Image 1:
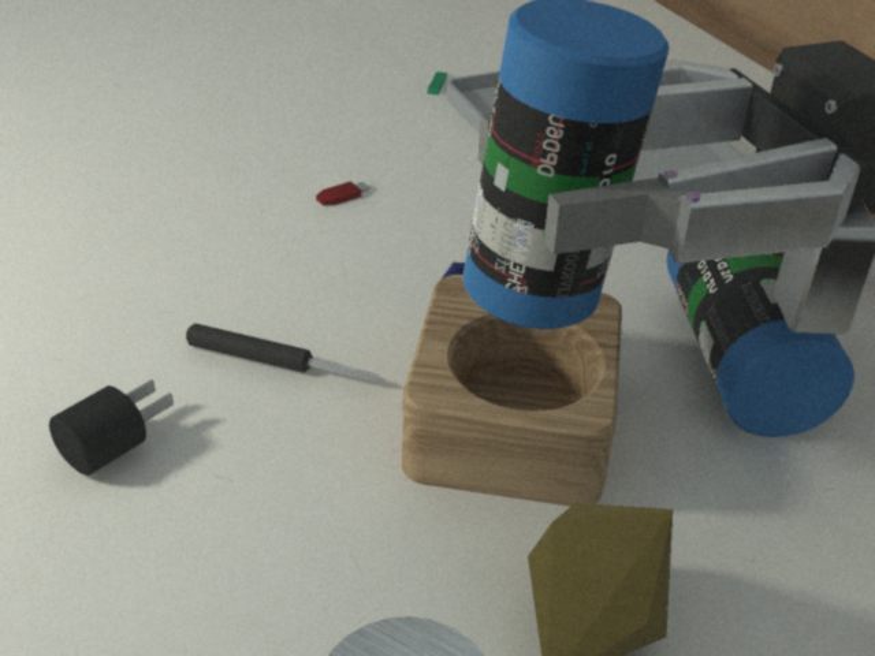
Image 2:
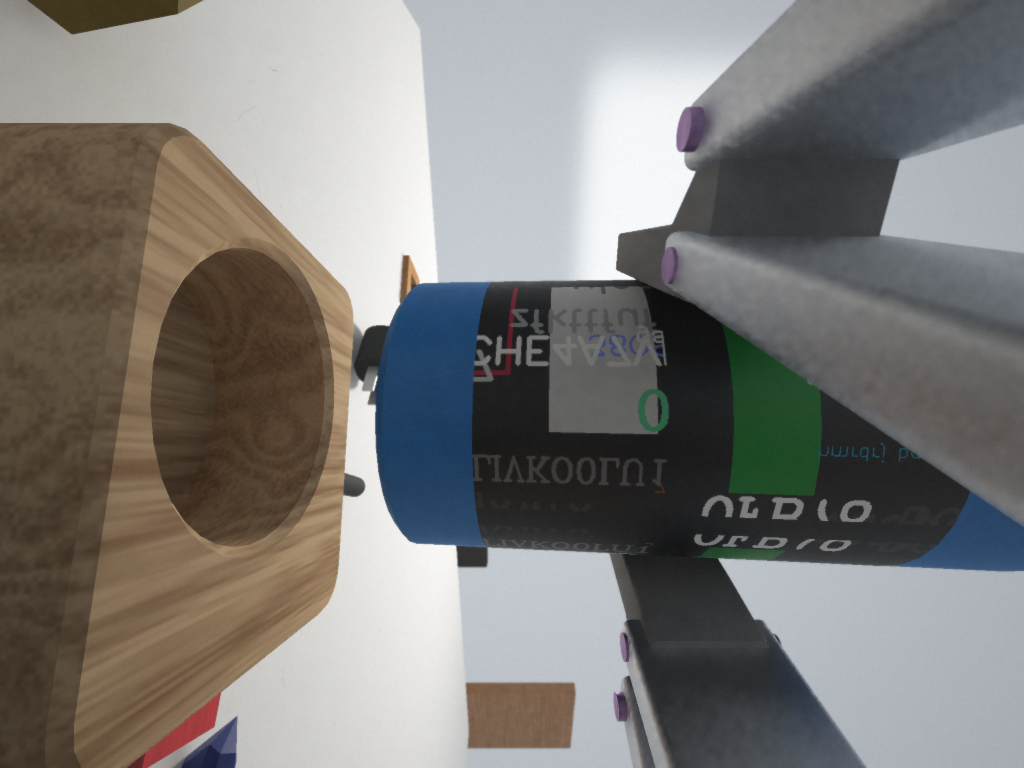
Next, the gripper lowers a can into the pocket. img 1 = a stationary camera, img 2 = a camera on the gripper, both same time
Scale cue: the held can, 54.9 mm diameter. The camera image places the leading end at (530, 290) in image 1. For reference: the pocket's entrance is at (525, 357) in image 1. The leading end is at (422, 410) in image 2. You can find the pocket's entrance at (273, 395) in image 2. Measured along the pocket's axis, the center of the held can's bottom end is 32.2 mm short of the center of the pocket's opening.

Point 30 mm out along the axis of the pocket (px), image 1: (532, 299)
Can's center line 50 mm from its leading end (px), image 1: (555, 180)
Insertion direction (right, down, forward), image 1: [-0.03, 0.79, 0.61]
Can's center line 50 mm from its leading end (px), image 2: (655, 414)
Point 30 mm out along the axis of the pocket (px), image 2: (411, 395)
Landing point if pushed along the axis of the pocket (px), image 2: (275, 410)
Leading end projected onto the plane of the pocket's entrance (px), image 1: (523, 352)

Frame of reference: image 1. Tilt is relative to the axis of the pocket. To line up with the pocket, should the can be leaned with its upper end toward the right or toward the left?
Its upper end should be leaned toward the left.

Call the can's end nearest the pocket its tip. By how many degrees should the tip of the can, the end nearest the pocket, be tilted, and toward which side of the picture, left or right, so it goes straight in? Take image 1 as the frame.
5.7° to the right

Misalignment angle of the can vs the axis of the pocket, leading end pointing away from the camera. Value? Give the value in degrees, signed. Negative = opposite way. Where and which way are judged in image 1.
-1.3

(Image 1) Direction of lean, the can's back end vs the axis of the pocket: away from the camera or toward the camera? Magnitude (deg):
Away, 1.3°

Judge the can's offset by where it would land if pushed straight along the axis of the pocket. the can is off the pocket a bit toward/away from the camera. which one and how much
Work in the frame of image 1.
away, 3.1 mm

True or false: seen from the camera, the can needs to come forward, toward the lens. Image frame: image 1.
True

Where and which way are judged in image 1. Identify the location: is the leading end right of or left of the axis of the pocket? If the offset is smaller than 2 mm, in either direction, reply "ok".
ok

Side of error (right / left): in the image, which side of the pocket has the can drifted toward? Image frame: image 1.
Left

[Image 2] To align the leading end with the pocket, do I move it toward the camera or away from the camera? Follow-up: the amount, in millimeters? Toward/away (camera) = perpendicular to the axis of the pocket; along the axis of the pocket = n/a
Toward, 1.0 mm

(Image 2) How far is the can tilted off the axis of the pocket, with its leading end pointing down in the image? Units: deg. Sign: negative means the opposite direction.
-0.8

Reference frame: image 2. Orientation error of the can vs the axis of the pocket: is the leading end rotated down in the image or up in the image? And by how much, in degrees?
Up, 0.8°
